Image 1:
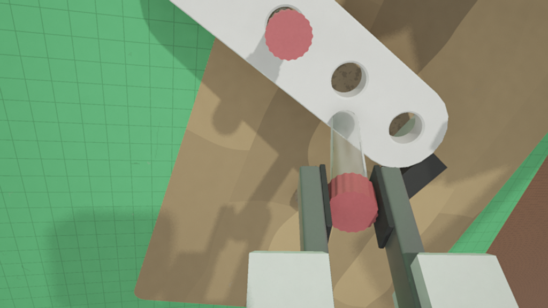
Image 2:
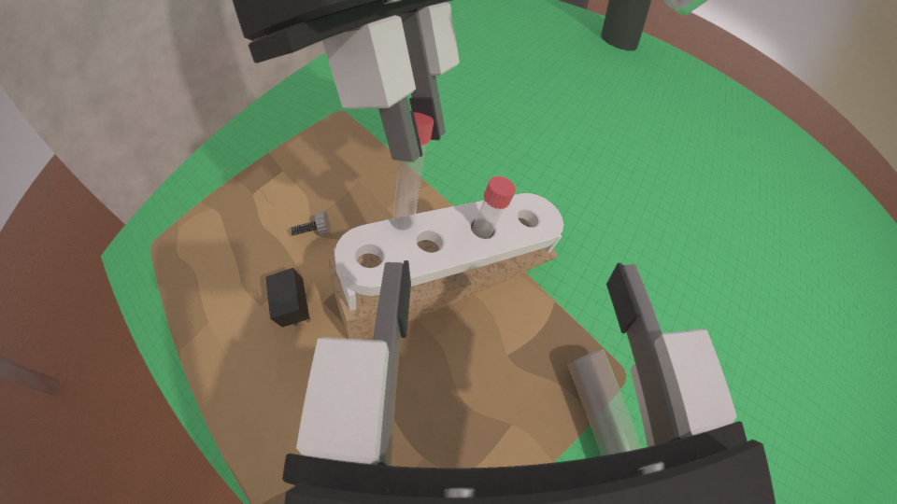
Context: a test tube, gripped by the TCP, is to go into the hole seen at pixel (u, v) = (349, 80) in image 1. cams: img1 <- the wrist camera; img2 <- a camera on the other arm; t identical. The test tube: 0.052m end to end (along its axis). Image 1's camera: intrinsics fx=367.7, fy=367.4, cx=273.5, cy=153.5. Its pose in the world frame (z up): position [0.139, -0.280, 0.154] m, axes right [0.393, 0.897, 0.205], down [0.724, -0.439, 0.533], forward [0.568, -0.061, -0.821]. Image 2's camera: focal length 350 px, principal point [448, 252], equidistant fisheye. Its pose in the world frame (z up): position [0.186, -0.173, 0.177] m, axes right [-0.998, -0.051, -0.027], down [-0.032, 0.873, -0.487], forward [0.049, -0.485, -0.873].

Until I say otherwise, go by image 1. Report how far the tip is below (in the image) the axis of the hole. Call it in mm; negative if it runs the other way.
14.5
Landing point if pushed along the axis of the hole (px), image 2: [403, 224]
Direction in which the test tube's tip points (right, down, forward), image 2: [-0.18, 0.70, 0.69]
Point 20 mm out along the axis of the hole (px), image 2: [438, 211]
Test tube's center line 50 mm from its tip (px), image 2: [416, 122]
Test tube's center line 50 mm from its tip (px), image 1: [351, 208]
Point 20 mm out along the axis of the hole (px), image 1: [362, 95]
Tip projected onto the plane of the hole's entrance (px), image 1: [344, 121]
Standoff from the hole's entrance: 0.9 mm
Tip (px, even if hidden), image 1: [344, 121]
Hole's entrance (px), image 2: [430, 240]

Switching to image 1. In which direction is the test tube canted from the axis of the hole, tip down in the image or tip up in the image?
Up
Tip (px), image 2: [403, 223]

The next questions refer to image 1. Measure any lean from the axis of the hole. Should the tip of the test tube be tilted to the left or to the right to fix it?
The tip should be tilted to the left.

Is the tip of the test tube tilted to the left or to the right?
The tip is tilted to the right.

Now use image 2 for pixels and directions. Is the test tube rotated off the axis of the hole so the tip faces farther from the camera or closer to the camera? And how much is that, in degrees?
Closer, 10°
